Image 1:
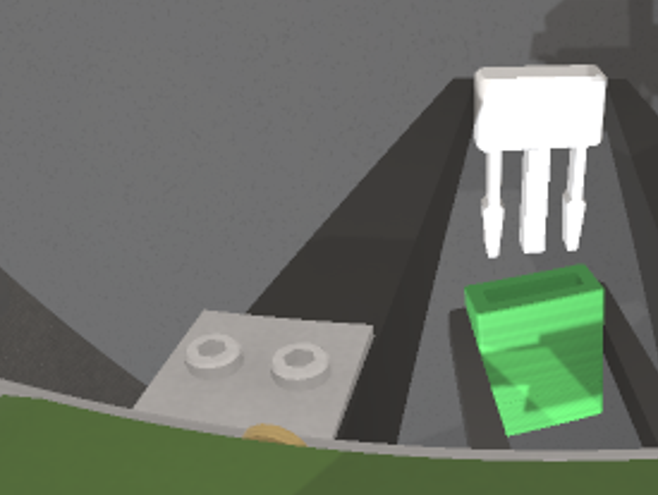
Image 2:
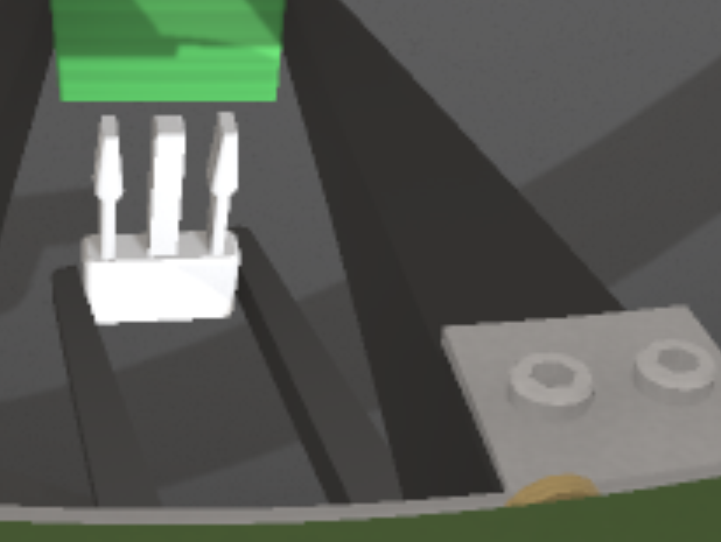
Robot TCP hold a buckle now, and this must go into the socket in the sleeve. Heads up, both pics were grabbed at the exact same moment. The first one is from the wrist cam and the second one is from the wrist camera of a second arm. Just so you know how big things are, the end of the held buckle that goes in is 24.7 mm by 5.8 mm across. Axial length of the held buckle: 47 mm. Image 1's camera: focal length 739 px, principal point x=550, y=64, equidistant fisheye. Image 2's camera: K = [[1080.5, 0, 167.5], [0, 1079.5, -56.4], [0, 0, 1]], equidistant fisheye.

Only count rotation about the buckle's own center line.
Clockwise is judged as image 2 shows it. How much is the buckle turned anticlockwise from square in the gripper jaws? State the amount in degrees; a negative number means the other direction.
-13
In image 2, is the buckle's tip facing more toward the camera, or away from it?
toward
